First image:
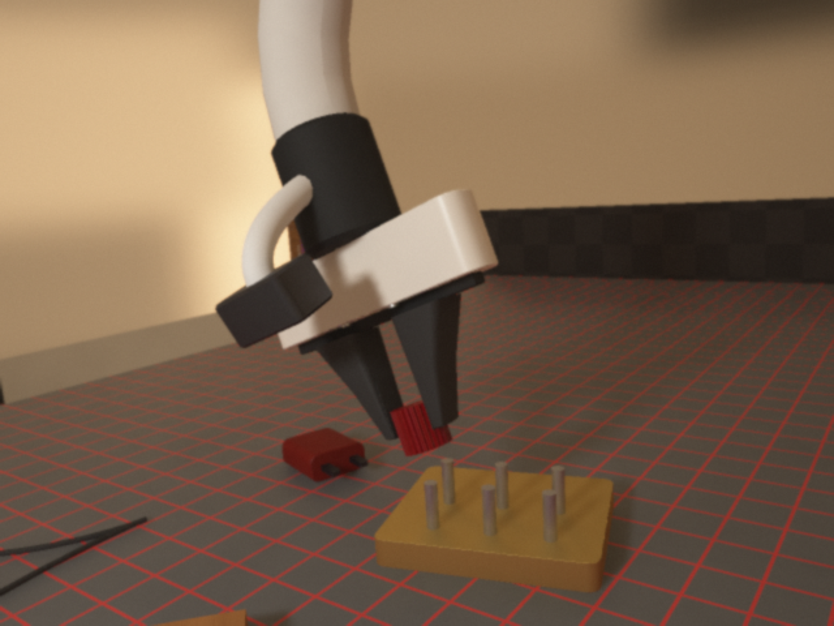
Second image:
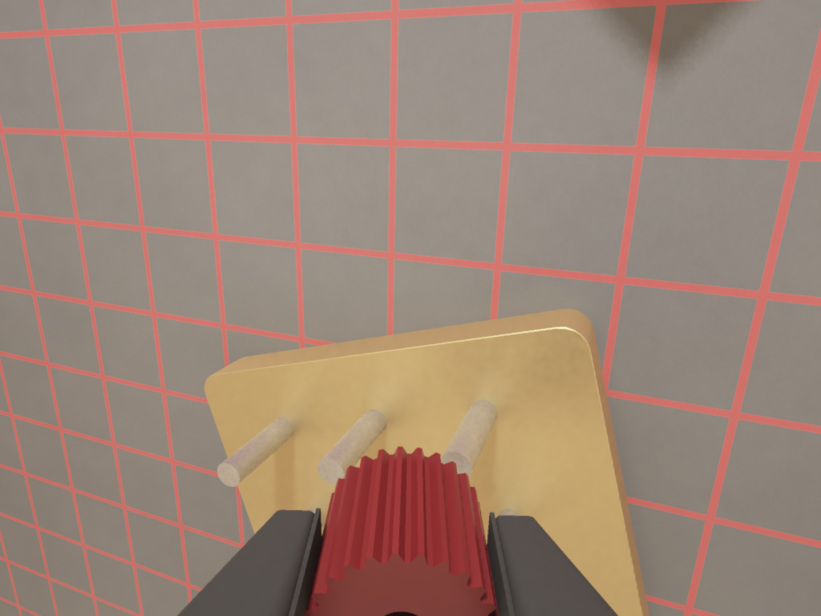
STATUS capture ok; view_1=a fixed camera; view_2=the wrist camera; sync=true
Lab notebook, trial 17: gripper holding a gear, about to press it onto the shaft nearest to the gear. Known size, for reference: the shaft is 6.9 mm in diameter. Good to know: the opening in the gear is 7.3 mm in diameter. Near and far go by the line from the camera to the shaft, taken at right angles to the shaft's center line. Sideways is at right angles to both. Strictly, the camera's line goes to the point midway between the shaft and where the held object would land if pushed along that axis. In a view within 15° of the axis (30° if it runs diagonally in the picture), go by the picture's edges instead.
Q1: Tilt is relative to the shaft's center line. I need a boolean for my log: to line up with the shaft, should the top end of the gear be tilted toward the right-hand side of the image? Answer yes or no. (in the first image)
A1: yes
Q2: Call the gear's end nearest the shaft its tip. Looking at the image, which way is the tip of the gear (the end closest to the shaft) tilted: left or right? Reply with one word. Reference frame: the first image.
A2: right
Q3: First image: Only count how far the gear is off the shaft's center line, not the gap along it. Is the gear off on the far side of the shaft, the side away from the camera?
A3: No
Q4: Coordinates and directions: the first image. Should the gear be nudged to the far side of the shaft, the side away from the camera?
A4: Yes
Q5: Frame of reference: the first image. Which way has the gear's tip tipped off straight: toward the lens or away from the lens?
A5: Toward the lens, by 13.0°.
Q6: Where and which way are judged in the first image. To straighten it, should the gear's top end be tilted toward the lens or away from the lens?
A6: Toward the lens, 13.0 degrees.
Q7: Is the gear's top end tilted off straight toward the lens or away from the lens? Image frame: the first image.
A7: Away from the lens, 13.0 degrees.
